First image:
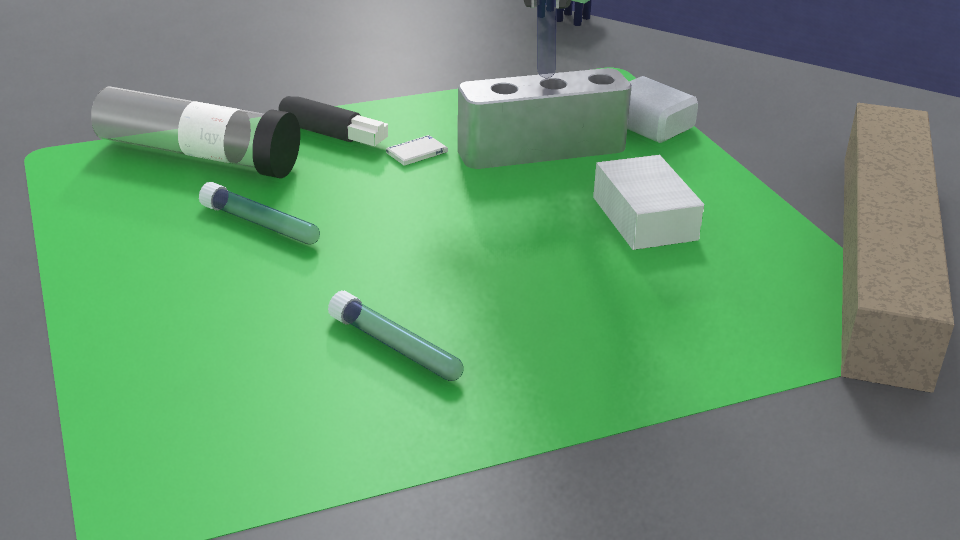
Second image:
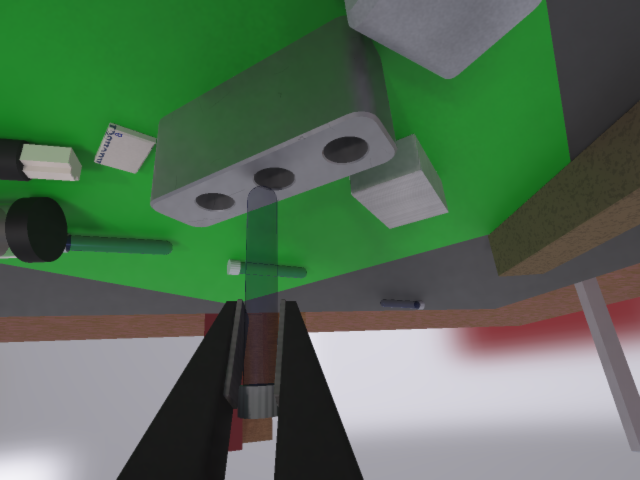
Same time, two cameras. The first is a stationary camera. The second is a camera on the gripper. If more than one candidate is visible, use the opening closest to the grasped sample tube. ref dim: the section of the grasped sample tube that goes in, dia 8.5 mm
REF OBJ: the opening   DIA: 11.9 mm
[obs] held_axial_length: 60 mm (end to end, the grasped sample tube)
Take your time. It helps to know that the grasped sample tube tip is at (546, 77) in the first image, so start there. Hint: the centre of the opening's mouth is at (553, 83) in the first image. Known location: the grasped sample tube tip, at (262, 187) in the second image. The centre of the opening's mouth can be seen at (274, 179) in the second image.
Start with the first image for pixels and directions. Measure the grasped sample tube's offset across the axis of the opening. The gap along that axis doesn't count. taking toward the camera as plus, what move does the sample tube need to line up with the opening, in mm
+1.0 mm
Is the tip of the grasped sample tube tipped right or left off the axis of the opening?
Right
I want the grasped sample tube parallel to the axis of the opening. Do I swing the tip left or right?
Left
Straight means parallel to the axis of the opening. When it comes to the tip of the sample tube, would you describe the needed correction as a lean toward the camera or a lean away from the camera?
Toward
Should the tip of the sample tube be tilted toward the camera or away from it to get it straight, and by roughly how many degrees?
Toward the camera, 4.2°
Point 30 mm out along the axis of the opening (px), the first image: (557, 20)
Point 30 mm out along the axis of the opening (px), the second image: (277, 278)
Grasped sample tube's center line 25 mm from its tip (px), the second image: (261, 272)
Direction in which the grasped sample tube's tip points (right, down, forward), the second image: [-0.04, -0.95, 0.30]
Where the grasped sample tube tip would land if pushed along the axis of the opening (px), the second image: (262, 179)
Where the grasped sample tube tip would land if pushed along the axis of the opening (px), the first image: (546, 82)
